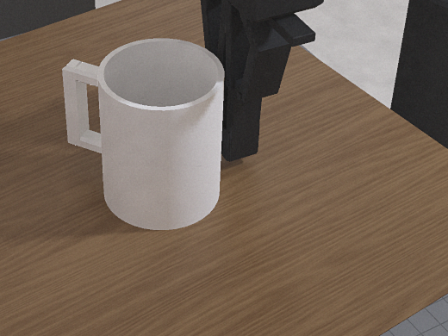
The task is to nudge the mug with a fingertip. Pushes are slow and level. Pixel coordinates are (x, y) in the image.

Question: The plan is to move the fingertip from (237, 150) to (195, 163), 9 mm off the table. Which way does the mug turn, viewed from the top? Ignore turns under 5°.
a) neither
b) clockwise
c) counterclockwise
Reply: a
